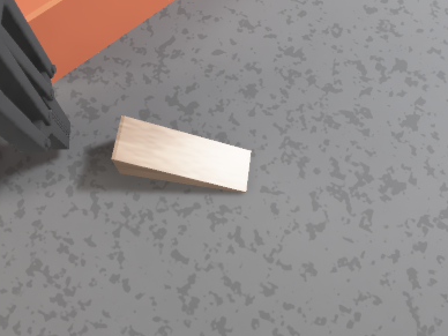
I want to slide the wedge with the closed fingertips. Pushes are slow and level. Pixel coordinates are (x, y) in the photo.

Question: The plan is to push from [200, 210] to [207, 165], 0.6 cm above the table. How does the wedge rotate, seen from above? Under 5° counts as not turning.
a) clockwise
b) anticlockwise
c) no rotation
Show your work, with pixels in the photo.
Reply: In the photo, it goes mostly up.
The center of mass is at [168, 155].
The push's line passes right of the center of mass.
Pushing up, right of the center of mass, turns it counterclockwise.
Answer: b
